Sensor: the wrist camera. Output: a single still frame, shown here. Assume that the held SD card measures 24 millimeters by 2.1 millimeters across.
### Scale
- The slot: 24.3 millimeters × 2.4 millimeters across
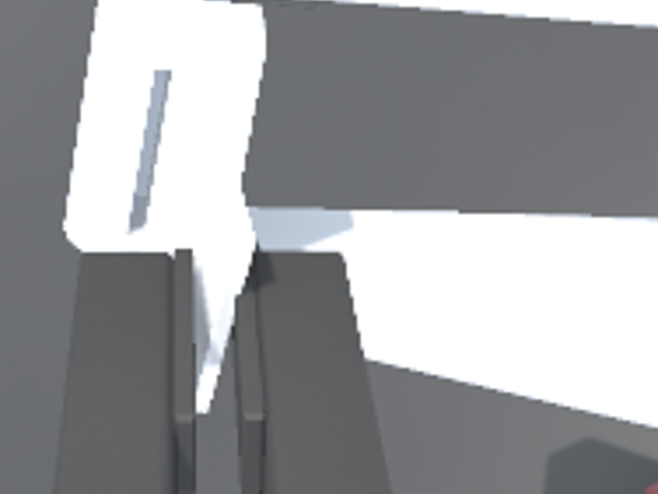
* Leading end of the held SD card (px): (189, 184)
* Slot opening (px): (149, 154)
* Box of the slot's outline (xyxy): [126, 68, 172, 237]
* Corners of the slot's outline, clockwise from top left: (154, 68), (172, 71), (144, 237), (126, 234)
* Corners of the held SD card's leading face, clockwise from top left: (202, 104), (218, 106), (177, 261), (162, 259)
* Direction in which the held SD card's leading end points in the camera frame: [-0.11, -0.46, 0.88]
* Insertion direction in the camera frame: [0.00, -0.36, 0.93]
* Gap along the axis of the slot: 3.9 mm
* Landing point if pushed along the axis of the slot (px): (189, 172)
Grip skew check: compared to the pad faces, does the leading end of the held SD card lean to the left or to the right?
Left
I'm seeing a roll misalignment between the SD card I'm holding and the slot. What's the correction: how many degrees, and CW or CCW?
3° CCW
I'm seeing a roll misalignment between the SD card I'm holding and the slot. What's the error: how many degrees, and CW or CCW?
3° CW
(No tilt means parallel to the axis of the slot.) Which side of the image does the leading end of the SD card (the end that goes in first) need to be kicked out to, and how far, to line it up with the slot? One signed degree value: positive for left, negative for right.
-6°
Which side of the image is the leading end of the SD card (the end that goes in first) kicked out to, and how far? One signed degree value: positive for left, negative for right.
6°
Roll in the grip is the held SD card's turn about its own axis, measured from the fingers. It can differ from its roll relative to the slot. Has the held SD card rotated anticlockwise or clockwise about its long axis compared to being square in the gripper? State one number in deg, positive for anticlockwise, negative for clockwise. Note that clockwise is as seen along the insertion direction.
-13
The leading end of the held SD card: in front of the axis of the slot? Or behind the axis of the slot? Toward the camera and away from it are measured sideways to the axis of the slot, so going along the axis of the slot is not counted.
Behind
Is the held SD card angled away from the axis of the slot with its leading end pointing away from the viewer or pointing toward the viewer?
Toward
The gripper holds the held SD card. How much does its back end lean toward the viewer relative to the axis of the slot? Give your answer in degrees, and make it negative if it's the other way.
-6
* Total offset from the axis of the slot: 5.9 mm
